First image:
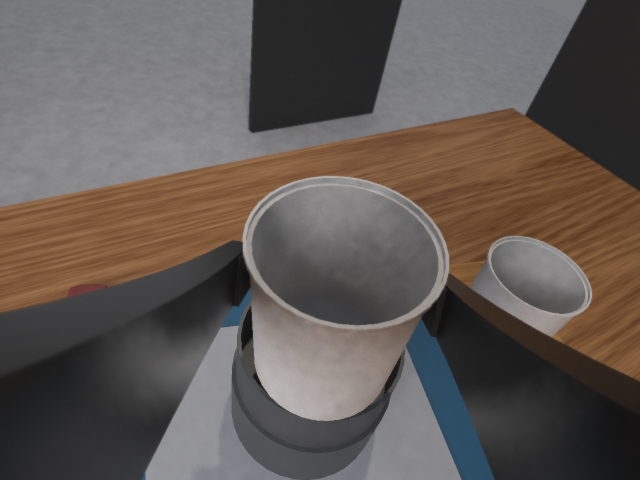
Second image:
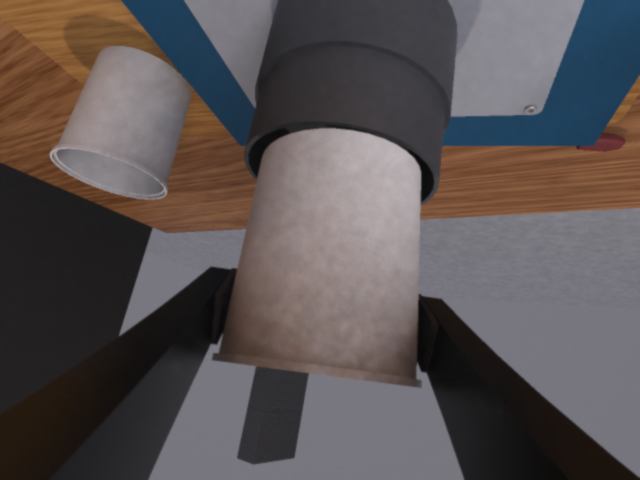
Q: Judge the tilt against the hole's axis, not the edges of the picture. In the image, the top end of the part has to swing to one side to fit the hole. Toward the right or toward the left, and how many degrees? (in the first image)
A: Toward the right, 2.2°

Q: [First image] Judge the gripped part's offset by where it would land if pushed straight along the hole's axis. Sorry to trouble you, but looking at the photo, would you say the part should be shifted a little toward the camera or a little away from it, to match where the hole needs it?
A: away

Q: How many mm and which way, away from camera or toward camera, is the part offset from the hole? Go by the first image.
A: 9.4 mm toward the camera.

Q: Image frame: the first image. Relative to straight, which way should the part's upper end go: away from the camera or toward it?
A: Its upper end should go away from the camera.
